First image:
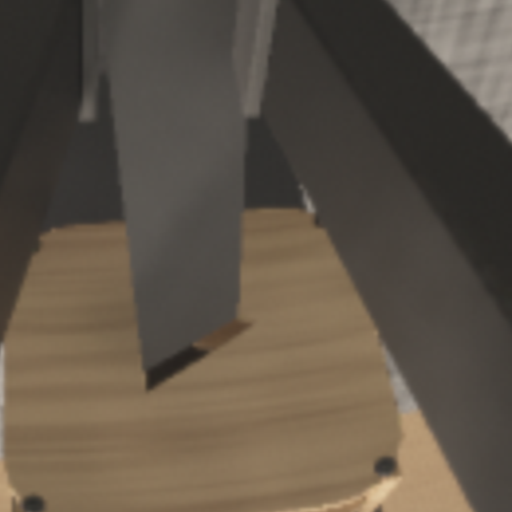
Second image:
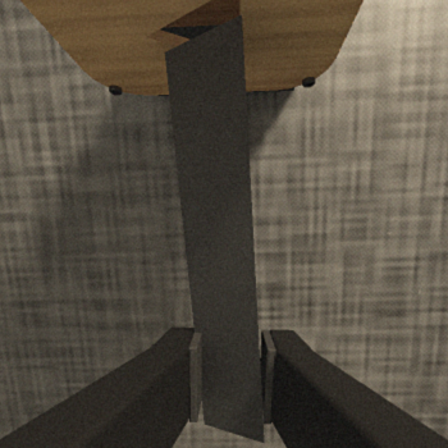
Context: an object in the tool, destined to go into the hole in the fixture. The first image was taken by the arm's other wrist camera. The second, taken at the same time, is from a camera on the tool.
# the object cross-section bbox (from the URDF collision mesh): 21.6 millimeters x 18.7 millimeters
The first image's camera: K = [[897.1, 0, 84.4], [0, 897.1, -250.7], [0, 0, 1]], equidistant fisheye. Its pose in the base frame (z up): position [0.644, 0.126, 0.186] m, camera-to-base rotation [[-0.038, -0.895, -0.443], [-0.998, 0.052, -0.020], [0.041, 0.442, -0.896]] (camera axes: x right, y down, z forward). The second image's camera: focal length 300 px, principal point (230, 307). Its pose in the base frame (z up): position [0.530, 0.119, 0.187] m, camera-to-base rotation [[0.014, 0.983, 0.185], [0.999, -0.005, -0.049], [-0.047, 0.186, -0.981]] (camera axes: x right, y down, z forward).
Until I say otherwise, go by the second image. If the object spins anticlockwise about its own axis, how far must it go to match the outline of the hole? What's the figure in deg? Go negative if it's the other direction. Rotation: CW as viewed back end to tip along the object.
2
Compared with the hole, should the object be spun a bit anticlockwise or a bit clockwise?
anticlockwise
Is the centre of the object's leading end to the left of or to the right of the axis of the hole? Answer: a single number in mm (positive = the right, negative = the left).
1.5
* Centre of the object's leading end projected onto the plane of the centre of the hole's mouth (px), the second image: (214, 34)
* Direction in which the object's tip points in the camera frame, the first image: [0.10, 0.92, 0.39]
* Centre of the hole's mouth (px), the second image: (208, 33)
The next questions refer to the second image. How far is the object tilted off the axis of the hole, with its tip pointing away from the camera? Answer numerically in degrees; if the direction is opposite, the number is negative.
-3
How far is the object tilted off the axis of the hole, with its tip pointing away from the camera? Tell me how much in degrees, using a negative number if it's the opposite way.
-3
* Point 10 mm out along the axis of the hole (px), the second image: (209, 80)
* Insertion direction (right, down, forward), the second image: [-0.01, -0.98, -0.19]
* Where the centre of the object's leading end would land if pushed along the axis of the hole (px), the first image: (172, 328)
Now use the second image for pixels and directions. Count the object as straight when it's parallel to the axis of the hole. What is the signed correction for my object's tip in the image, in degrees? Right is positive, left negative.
3°
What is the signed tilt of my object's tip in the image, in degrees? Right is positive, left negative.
-3°
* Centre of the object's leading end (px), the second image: (215, 47)
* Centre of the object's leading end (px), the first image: (173, 322)
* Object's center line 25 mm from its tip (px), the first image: (169, 252)
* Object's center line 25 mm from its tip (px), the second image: (223, 159)
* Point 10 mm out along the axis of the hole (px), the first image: (183, 307)
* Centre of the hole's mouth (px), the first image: (180, 329)
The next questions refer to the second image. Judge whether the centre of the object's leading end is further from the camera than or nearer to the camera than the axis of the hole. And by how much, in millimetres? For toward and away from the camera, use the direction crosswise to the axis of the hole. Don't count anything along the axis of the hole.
0.3 mm further
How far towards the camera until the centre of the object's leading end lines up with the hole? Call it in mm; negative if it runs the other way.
0.3
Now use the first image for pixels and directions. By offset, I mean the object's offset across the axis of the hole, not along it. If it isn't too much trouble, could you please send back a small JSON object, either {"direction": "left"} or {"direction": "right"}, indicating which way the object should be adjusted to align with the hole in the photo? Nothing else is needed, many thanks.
{"direction": "right"}
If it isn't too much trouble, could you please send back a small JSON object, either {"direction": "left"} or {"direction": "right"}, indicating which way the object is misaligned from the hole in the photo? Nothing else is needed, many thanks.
{"direction": "left"}
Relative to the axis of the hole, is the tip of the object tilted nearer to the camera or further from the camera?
Nearer
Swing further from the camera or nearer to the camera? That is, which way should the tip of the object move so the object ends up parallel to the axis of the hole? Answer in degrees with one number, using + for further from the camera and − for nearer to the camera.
3
